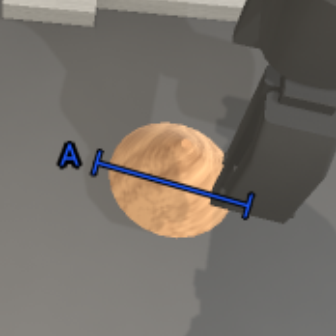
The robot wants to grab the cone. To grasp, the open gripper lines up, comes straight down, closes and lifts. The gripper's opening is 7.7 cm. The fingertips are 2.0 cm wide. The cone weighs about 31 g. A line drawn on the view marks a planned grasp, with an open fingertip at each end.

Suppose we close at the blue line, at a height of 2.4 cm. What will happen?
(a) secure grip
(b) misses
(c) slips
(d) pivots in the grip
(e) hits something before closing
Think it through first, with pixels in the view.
Open fingertips: (96, 162) and (248, 205)
Way in: clear.
The fingers overlap it by 1.2 cm from their tips.
They meet a corner or a slope.
That's too steep for friction to hold.
Answer: c
